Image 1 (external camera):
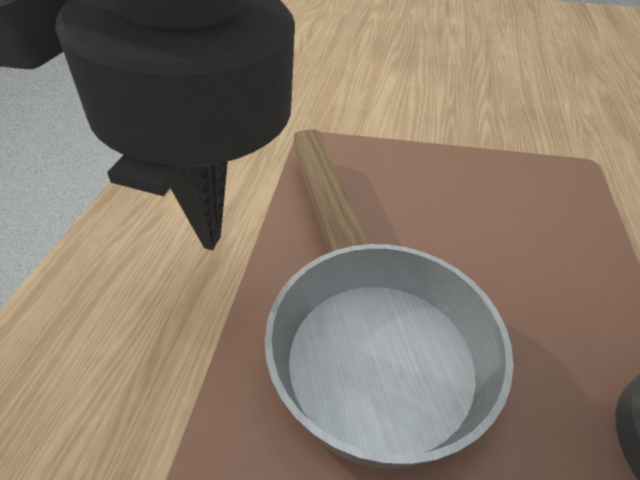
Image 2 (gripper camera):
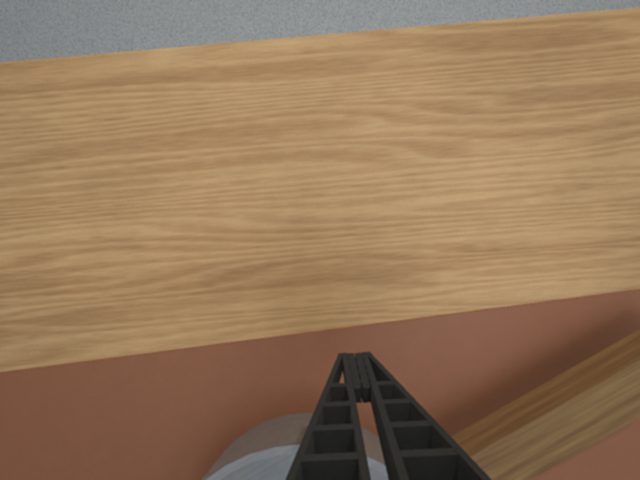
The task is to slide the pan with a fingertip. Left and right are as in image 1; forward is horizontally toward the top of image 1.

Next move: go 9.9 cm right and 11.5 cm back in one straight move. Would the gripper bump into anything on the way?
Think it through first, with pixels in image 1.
Path of the gripper's tip: (212, 242) to (418, 459)
Height above the table: 4.9 cm to 4.9 cm
Nothing is in the way.
Answer: No.
